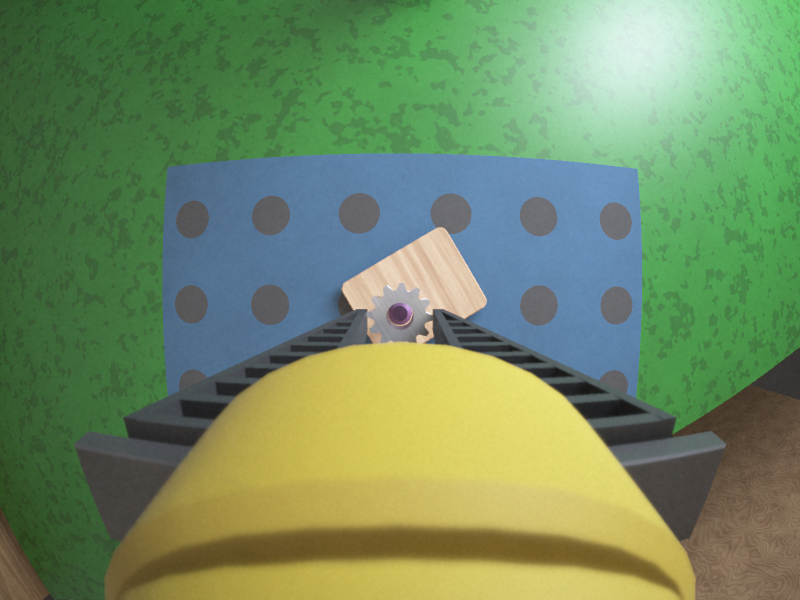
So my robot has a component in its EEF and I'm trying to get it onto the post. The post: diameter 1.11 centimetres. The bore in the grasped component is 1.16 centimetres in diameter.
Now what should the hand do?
It's lined up and straight, so guide it straight on.
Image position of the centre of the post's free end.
(400, 313)
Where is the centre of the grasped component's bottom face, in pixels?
(399, 313)
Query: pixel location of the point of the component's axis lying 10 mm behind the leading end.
(399, 315)
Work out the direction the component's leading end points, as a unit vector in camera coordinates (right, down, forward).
[0.00, -0.04, 1.00]
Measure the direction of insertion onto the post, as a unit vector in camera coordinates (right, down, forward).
[0.00, -0.04, 1.00]
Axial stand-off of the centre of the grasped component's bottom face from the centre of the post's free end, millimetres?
Unclear when looking along the axis: roughly 0 to 15 mm. A side view would help.
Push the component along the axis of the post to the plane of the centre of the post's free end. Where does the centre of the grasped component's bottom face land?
(399, 313)
